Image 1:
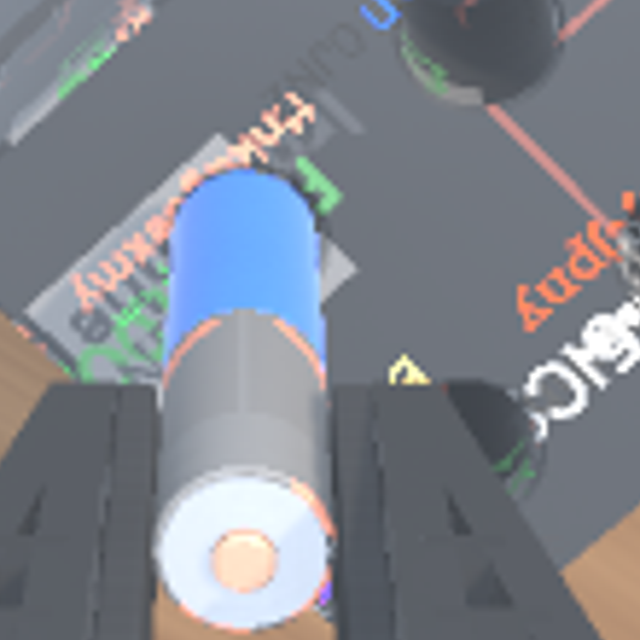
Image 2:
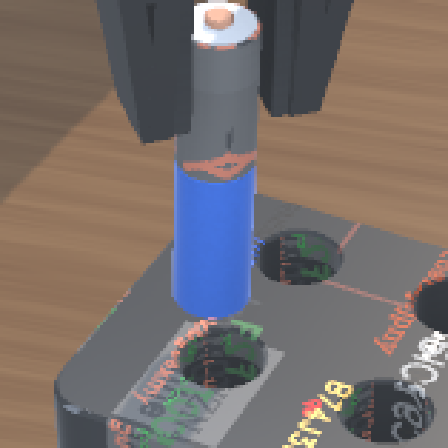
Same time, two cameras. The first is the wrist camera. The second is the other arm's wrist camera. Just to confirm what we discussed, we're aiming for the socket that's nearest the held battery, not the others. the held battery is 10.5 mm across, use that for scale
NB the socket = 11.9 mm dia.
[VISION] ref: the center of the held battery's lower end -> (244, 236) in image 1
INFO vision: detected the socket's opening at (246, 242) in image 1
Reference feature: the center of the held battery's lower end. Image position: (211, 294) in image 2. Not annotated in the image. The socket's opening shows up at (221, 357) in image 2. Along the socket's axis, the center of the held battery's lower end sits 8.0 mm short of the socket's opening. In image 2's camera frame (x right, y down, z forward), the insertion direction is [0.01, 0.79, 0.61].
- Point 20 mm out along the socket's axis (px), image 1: (239, 353)
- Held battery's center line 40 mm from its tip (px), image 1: (244, 517)
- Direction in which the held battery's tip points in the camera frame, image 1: [0.00, -0.26, 0.97]
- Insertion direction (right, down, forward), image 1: [0.03, -0.23, 0.97]
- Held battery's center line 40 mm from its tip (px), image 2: (218, 49)
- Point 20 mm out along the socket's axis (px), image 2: (219, 241)
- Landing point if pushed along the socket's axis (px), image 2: (212, 340)
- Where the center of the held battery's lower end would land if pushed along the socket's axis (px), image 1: (246, 196)

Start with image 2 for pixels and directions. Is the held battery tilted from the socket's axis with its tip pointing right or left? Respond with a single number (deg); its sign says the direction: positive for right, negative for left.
-2

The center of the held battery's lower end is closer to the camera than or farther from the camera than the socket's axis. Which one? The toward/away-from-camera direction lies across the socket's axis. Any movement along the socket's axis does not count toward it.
Farther

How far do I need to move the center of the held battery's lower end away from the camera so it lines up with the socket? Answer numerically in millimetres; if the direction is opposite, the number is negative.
-3.6

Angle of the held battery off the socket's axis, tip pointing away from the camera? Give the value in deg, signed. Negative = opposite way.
1

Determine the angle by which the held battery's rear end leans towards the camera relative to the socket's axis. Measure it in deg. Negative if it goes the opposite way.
1

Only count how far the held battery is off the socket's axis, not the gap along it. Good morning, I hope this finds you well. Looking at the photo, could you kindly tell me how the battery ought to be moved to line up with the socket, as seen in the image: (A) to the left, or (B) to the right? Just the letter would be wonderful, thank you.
B

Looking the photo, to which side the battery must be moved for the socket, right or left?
Right

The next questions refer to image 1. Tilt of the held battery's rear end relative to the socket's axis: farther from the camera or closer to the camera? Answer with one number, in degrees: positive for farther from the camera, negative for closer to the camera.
2

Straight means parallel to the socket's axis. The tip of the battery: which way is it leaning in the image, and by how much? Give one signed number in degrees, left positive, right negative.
2°

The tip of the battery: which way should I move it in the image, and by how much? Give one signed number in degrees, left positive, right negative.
-2°
